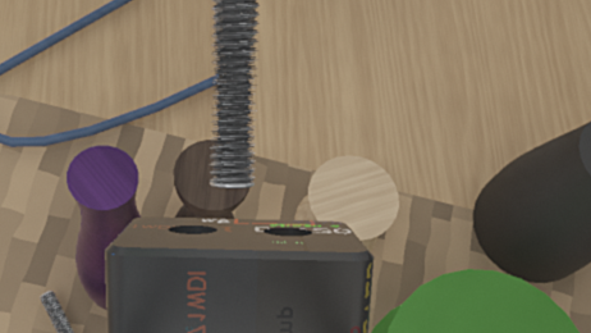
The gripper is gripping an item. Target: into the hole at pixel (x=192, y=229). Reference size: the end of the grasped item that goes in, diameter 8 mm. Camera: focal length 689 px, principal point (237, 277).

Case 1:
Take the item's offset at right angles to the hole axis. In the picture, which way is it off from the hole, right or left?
right

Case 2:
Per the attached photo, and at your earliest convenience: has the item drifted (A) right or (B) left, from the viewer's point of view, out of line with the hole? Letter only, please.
A

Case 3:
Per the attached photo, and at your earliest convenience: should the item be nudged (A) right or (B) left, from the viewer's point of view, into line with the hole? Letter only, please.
B
